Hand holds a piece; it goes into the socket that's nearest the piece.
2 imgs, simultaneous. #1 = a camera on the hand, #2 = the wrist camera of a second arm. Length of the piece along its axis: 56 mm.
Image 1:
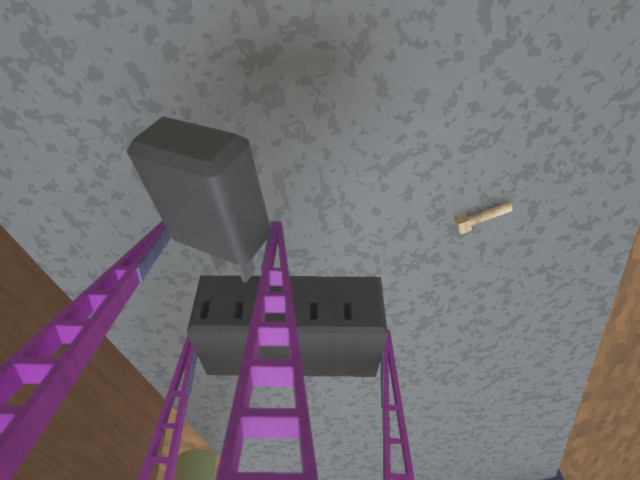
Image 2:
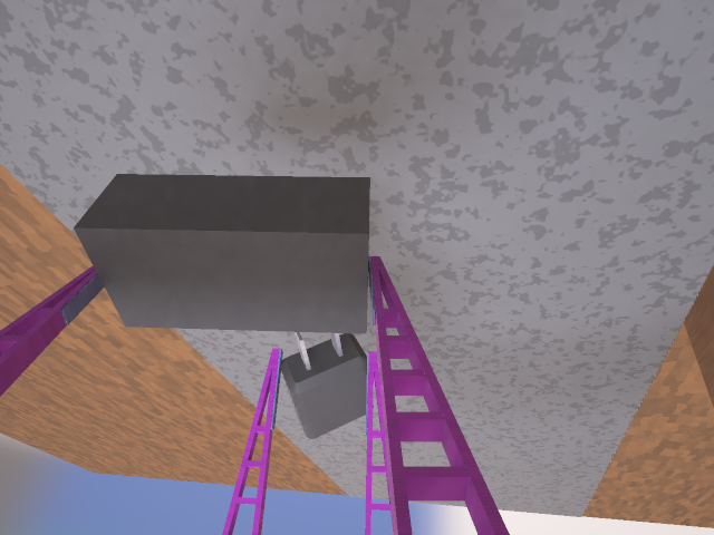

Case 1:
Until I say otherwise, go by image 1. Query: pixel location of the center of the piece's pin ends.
(235, 270)
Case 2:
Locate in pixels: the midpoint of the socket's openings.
(221, 309)
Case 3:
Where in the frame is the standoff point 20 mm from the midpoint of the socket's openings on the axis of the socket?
(211, 277)
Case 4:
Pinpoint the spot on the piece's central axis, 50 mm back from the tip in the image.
(191, 155)
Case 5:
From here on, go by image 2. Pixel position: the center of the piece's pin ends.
(315, 327)
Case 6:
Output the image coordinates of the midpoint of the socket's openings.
(329, 315)
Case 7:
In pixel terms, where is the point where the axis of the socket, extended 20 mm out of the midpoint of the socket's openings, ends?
(331, 354)
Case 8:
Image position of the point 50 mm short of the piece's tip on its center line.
(333, 404)
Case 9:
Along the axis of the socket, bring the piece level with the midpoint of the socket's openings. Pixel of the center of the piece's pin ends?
(312, 298)
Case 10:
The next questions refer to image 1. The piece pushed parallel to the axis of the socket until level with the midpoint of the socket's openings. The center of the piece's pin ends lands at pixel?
(240, 293)
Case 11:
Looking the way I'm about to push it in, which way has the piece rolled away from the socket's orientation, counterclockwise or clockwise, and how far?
Clockwise, 27°.
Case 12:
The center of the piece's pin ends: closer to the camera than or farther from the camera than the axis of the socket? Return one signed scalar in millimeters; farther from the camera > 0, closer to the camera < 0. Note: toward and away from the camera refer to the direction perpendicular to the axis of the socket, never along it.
+5
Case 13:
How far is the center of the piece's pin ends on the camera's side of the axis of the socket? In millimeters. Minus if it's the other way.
-5
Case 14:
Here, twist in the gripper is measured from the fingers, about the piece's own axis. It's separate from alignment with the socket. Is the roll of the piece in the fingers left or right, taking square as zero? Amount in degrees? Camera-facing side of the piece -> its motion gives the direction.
left, 27°
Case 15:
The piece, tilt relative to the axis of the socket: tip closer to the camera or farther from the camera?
closer
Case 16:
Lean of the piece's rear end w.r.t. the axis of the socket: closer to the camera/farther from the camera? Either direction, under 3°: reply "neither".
neither
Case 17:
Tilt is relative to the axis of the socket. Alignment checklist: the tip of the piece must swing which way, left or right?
left
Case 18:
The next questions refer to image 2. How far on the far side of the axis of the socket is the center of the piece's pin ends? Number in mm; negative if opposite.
+8
